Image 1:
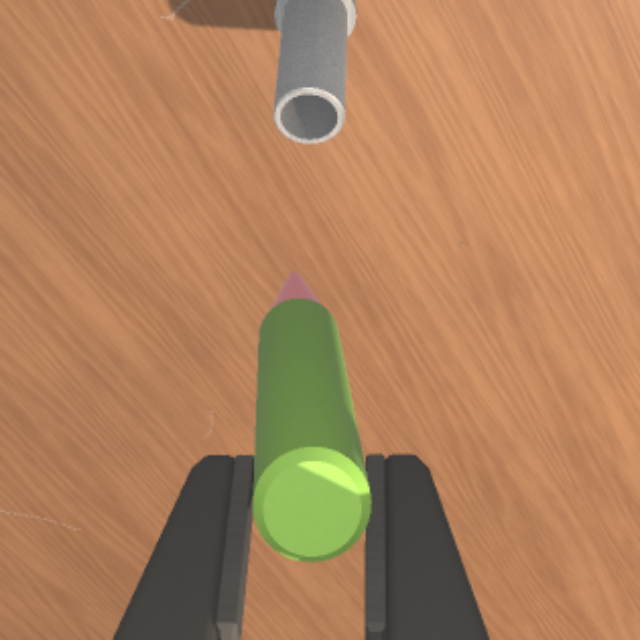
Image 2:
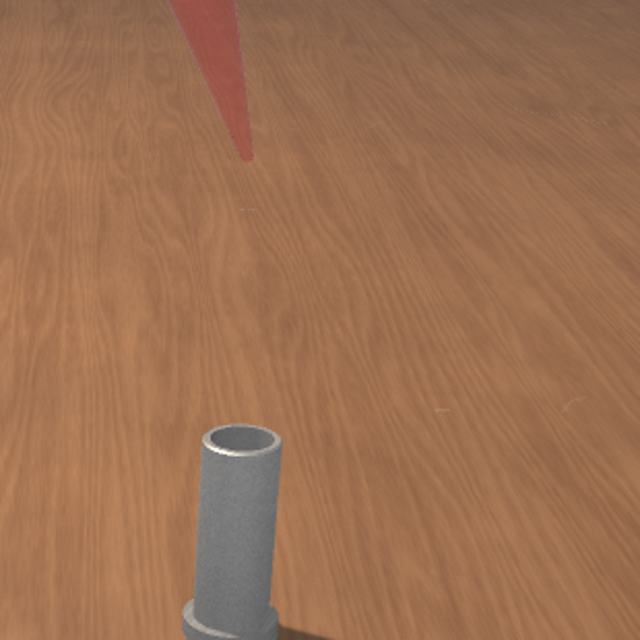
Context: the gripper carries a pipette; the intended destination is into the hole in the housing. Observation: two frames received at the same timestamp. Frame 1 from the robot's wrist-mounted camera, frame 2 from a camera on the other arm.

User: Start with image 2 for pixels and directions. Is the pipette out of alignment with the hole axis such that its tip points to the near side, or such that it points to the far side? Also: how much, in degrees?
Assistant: 30° to the far side
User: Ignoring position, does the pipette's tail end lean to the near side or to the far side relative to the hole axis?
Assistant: near side
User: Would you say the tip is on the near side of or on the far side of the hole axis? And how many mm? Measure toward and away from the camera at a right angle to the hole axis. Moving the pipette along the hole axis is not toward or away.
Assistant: 7.2 mm to the near side
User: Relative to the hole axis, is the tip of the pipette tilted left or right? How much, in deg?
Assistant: 14° right
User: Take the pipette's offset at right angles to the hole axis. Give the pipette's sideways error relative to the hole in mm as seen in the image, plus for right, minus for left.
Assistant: -2.2 mm
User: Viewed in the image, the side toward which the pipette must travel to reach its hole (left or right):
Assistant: Right
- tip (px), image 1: (294, 278)
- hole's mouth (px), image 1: (309, 117)
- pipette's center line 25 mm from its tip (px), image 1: (297, 314)
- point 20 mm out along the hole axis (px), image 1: (305, 181)
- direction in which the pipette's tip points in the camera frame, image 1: [-0.05, -0.08, 1.00]
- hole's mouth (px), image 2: (242, 438)
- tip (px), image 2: (247, 158)
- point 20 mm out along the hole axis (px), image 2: (249, 336)
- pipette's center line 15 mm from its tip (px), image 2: (228, 89)
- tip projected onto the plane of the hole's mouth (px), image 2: (229, 453)
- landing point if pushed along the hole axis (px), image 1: (306, 88)
